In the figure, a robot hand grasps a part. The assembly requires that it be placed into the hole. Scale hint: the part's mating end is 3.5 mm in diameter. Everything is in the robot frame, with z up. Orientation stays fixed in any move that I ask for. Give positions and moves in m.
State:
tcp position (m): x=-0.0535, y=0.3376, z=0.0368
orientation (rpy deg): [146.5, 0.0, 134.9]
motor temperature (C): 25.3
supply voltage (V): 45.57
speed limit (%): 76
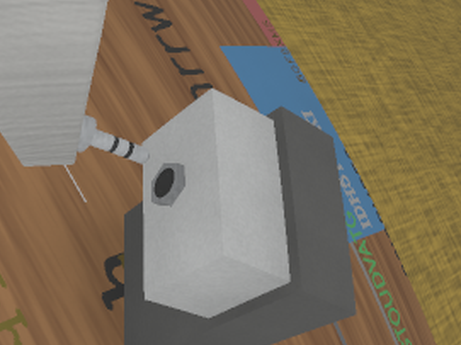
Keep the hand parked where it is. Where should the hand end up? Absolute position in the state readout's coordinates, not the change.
x=-0.0535, y=0.3376, z=0.0368
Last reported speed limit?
76%
